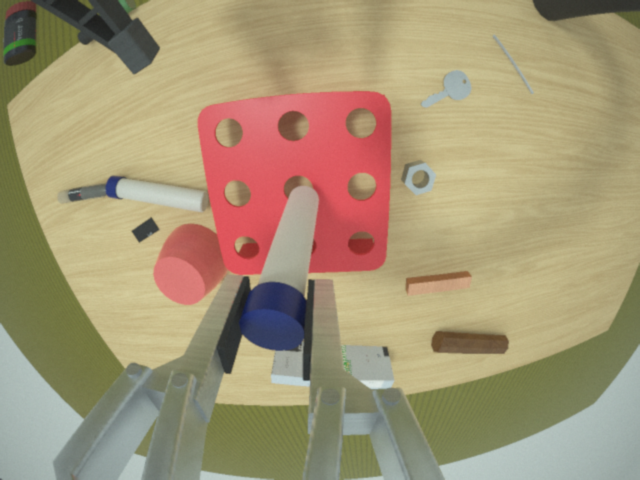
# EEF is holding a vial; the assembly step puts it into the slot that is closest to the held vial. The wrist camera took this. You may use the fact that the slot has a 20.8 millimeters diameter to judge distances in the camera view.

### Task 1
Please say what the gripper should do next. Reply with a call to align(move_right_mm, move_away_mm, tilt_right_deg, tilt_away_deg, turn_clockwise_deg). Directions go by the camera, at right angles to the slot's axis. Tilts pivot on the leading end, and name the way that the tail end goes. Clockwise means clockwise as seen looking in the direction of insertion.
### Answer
align(-5.3, -1.2, 2, -6, 0)
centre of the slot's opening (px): (298, 189)
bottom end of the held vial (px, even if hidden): (304, 198)
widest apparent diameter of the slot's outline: 30 px
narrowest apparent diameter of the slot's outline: 28 px
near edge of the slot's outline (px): (301, 175)
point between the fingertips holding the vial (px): (279, 291)
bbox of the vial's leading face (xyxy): [291, 186, 317, 210]
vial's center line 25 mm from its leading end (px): (299, 216)
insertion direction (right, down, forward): [0.03, -0.47, 0.88]
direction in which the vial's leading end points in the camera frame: [0.08, -0.56, 0.83]
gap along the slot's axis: 13 mm
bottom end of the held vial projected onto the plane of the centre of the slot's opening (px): (305, 192)
